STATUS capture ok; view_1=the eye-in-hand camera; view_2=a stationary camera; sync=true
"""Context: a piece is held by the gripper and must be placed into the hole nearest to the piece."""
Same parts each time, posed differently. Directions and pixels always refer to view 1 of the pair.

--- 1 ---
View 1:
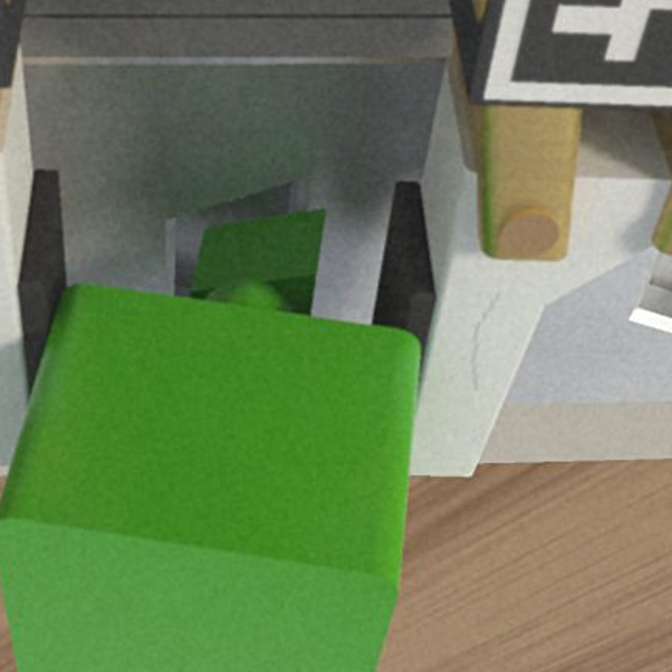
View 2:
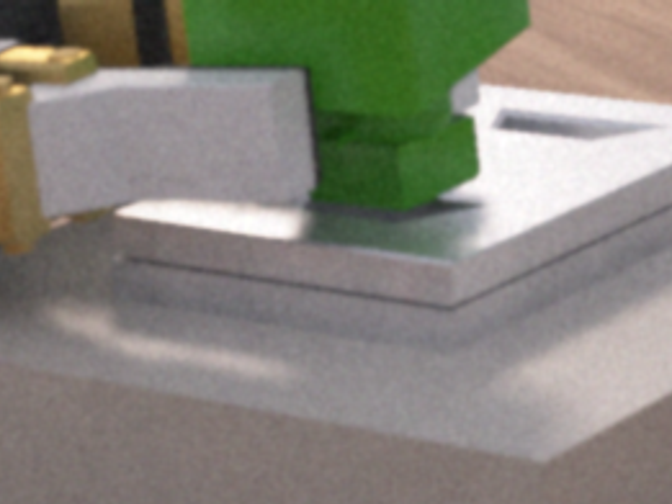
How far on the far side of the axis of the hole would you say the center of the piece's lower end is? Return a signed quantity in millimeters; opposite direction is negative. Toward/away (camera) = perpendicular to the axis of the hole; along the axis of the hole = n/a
-0.1
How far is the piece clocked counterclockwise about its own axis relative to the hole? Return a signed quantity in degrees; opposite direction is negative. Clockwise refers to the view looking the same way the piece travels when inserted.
0.0
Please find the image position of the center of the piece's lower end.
(259, 283)
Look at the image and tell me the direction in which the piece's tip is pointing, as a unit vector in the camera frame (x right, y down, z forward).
[0.15, -0.80, 0.58]

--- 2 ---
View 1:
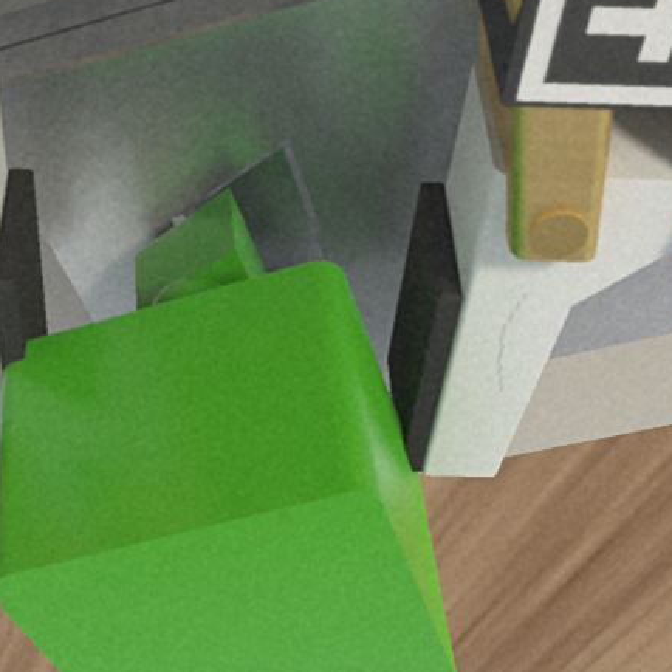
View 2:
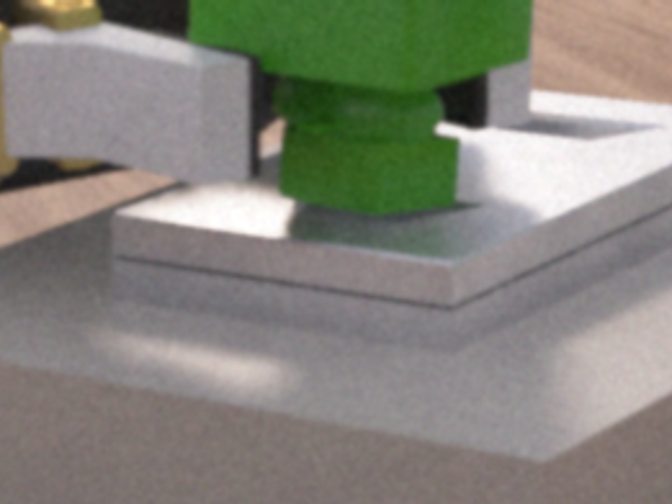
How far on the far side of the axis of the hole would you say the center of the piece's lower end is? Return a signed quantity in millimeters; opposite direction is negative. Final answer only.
1.7
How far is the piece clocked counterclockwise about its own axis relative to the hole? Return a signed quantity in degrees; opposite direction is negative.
0.3
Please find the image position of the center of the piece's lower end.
(214, 285)
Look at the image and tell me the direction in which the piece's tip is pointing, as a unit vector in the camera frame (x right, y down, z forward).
[-0.07, -0.78, 0.63]

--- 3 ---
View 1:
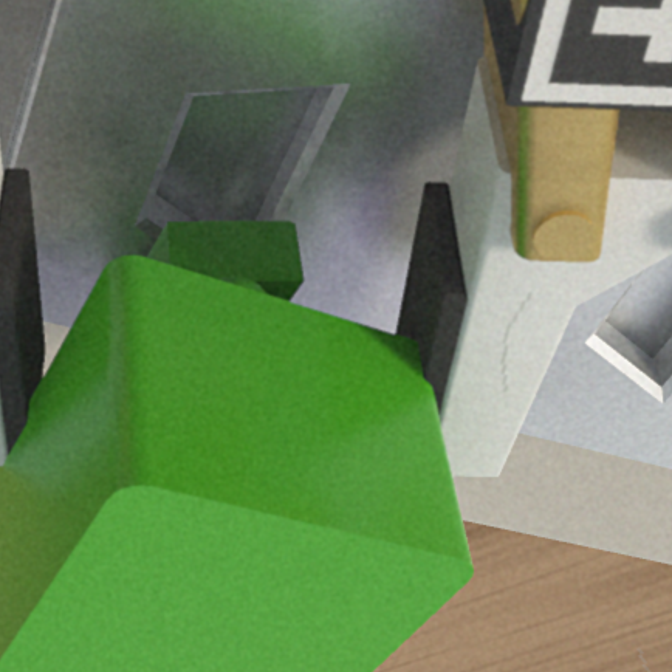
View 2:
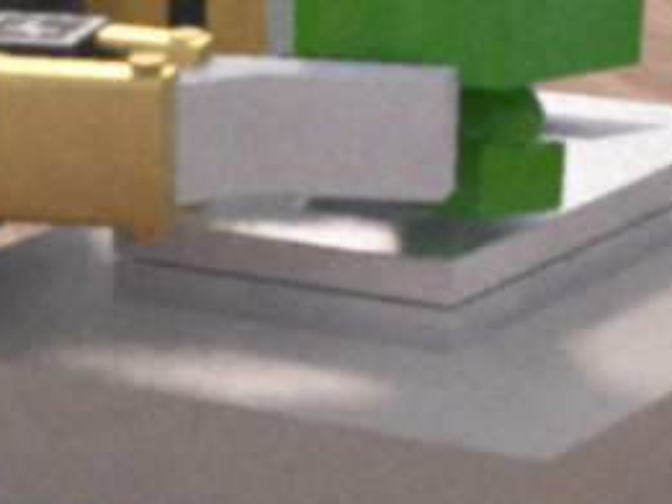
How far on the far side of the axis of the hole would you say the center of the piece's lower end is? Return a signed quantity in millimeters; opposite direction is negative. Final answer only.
12.8
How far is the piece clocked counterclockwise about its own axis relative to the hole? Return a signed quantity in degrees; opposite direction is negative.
-6.9
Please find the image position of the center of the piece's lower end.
(188, 285)
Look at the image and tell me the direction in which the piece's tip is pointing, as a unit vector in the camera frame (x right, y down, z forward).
[-0.08, -0.77, 0.64]

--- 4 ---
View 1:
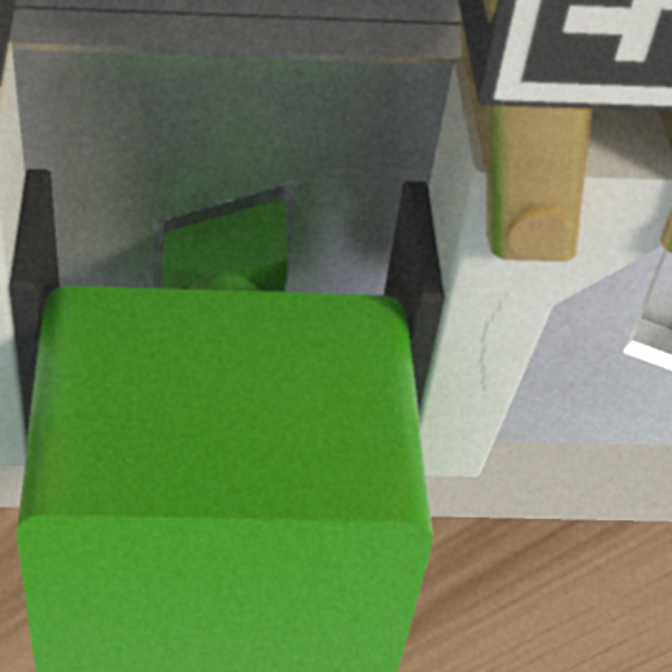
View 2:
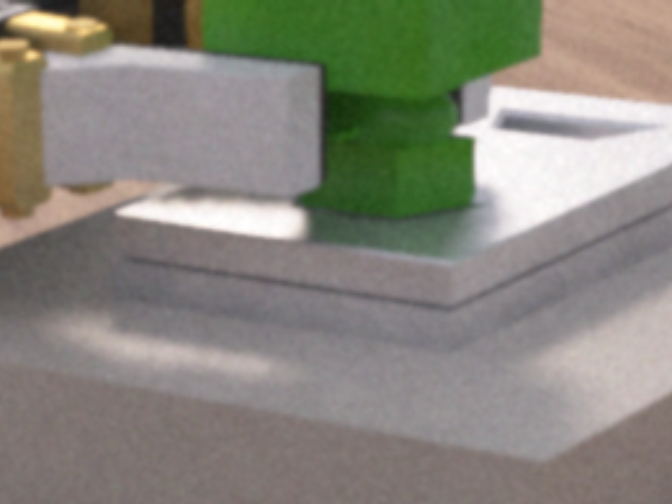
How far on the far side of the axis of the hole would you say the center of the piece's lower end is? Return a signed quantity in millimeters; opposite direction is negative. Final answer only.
0.0
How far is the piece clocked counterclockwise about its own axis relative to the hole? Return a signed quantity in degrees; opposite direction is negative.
0.0
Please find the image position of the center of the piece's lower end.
(220, 286)
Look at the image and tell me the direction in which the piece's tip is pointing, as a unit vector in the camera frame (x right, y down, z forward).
[-0.01, -0.77, 0.64]

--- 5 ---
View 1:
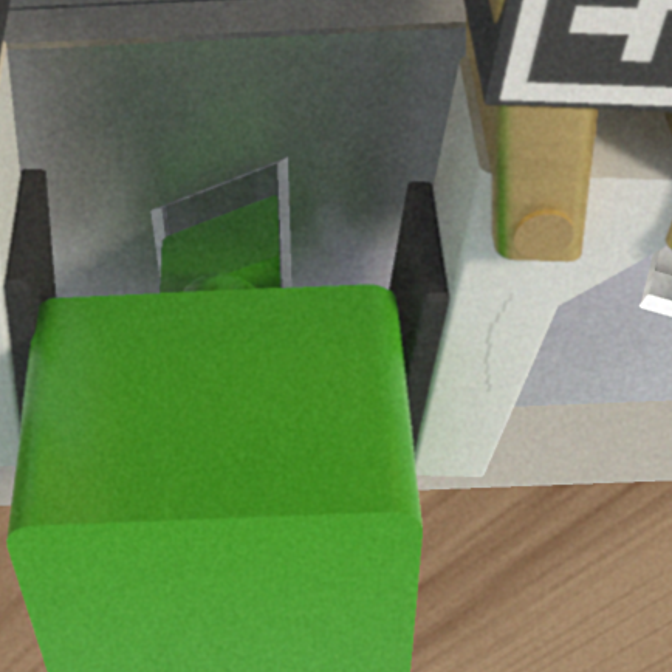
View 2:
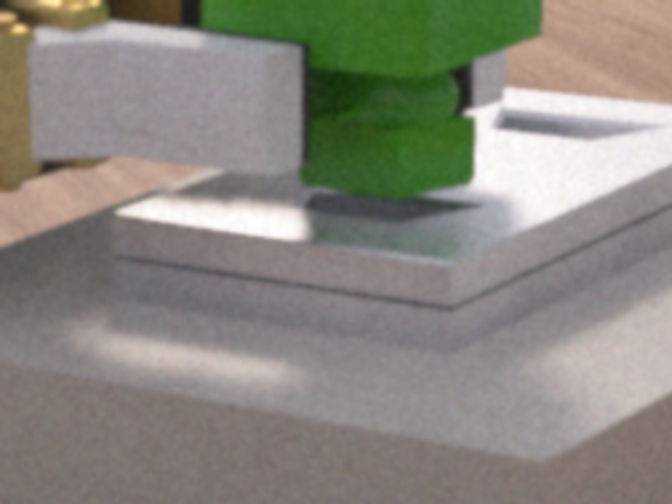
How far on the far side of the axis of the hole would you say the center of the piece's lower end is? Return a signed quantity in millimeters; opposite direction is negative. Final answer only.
0.0
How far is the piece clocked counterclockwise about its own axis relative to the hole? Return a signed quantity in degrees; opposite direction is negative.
0.0
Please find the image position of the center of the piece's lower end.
(224, 286)
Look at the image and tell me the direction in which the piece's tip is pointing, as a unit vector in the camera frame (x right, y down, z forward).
[-0.01, -0.77, 0.64]

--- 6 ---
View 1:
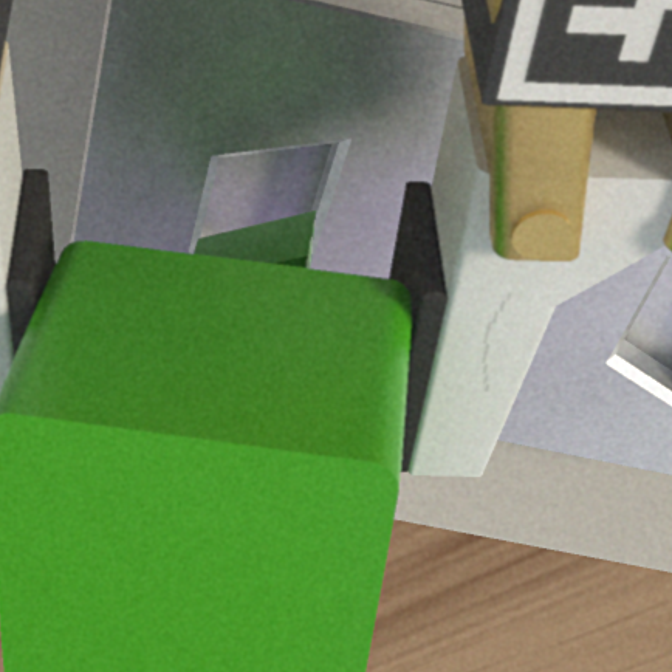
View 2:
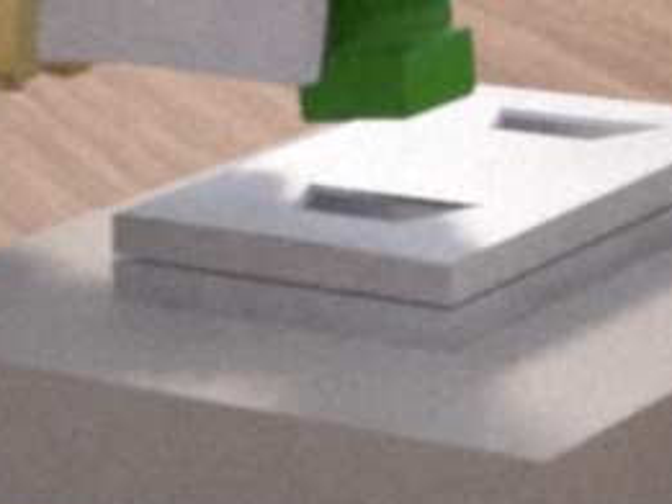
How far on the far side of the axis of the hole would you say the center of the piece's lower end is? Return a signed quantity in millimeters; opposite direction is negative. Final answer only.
0.0
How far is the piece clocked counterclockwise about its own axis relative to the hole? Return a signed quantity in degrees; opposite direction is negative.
9.3
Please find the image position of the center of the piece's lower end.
(251, 302)
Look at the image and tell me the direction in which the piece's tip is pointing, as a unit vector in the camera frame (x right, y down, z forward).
[0.13, -0.64, 0.76]
